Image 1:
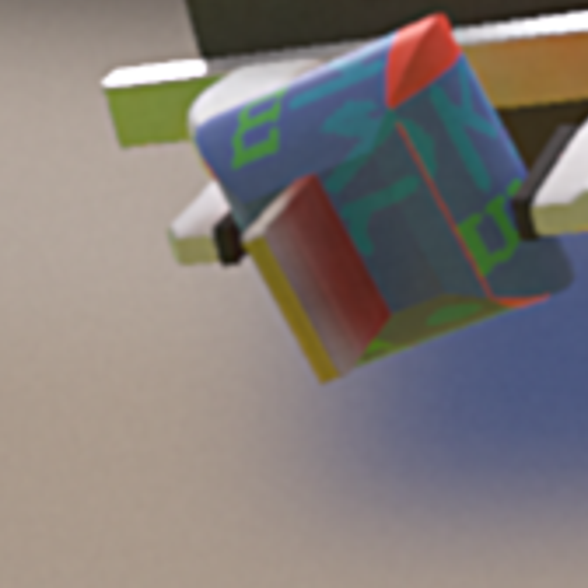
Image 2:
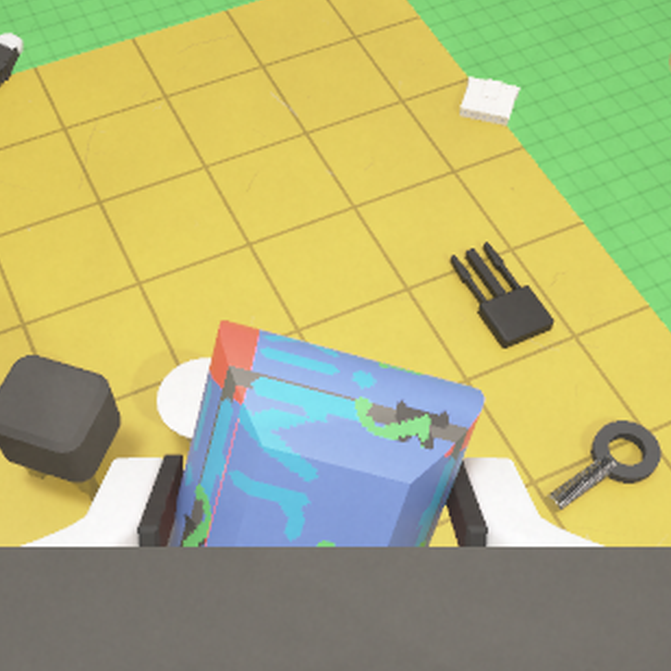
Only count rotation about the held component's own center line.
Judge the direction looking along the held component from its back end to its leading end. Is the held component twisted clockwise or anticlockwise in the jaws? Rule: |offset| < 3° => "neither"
clockwise
